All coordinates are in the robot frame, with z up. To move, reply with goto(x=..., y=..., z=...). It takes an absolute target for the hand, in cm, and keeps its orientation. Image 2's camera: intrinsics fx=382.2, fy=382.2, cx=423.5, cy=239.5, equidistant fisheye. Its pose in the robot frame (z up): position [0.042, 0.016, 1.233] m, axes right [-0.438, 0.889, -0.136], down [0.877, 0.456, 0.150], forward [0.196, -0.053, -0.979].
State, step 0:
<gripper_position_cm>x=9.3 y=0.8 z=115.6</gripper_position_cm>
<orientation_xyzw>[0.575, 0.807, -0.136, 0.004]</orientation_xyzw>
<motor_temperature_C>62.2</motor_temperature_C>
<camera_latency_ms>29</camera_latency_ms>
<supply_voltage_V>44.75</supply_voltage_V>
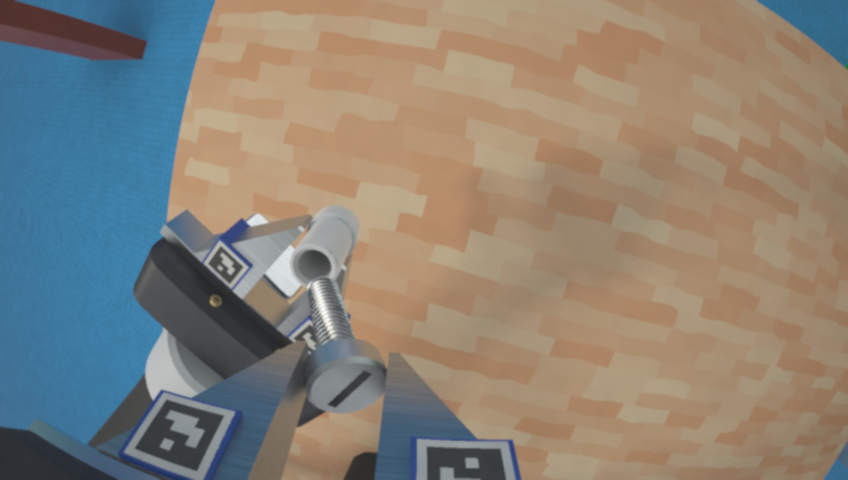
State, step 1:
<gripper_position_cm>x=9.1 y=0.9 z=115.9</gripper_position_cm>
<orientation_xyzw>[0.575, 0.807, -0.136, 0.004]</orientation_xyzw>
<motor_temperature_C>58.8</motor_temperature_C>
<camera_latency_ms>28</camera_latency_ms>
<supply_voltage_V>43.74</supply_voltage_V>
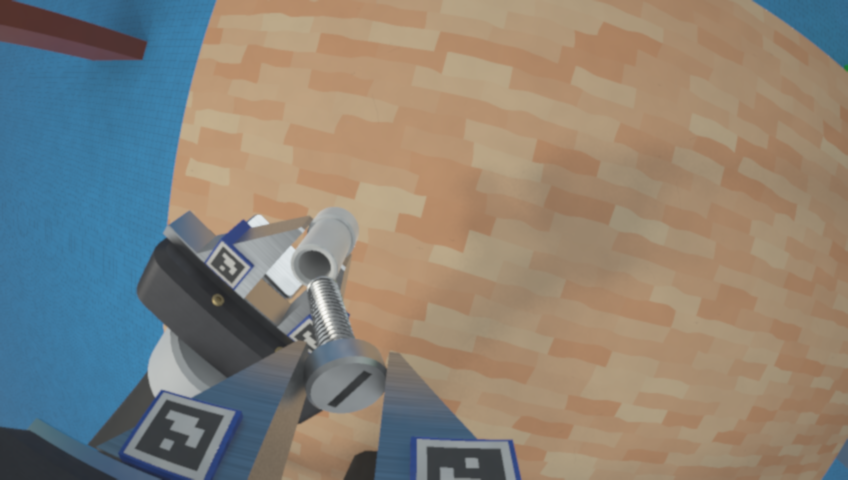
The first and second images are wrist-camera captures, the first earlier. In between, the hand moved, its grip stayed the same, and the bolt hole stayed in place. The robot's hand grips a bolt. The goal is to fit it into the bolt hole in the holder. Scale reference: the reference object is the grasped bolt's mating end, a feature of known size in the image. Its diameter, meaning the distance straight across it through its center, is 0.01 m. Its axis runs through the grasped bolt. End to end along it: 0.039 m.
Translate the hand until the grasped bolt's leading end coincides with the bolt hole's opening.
goto(x=8.9, y=0.2, z=115.3)
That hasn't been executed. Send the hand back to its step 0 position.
goto(x=9.3, y=0.8, z=115.6)
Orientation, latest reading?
[0.575, 0.807, -0.136, 0.004]
